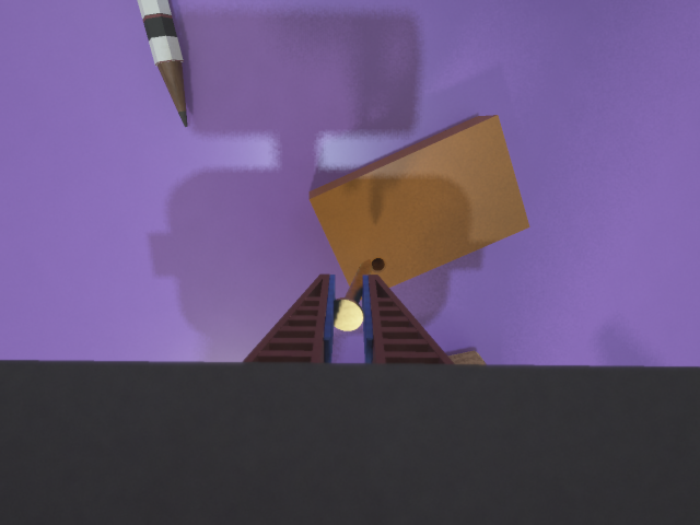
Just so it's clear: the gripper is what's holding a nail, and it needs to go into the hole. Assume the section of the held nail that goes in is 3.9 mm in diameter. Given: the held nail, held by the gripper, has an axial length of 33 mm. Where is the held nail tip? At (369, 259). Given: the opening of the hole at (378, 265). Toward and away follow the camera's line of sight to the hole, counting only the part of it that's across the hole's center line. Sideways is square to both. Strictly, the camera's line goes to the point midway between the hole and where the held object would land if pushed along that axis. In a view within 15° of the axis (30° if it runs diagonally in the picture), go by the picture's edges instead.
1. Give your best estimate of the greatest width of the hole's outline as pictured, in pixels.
14 px
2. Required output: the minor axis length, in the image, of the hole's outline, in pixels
13 px
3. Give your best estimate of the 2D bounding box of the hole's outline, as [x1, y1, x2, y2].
[371, 258, 385, 271]
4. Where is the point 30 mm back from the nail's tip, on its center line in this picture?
(347, 310)
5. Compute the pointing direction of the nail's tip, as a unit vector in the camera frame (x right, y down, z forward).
[0.23, -0.41, 0.88]
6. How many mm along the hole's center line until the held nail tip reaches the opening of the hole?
9.5 mm
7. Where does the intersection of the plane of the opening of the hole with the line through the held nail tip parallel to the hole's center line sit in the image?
(365, 251)
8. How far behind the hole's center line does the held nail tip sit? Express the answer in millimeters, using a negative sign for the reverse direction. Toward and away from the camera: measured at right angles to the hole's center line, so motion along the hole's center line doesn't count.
-6.2
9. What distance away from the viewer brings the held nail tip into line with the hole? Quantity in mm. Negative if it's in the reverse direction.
6.2
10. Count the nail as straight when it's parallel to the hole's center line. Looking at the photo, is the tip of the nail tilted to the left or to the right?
To the right.
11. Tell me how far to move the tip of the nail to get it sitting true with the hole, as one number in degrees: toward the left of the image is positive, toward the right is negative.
18.9°
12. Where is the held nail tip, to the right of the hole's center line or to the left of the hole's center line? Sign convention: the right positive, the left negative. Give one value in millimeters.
-1.8
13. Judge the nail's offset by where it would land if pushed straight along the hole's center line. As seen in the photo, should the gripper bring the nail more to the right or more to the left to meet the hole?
It should bring it more to the right.
